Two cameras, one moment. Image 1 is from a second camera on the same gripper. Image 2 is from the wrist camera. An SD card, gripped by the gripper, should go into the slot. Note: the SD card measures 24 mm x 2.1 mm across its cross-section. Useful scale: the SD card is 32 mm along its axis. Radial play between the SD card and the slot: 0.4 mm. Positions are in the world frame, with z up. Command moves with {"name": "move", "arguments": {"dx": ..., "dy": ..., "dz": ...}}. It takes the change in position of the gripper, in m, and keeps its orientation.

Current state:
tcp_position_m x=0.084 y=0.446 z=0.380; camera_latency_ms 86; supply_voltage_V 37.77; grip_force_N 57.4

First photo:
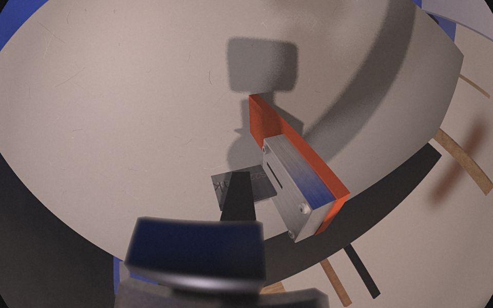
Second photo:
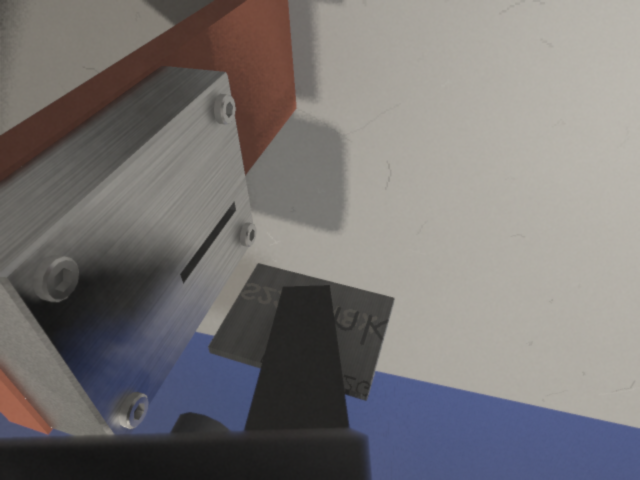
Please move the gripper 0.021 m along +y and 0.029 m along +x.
{"name": "move", "arguments": {"dx": 0.029, "dy": 0.021, "dz": 0.000}}
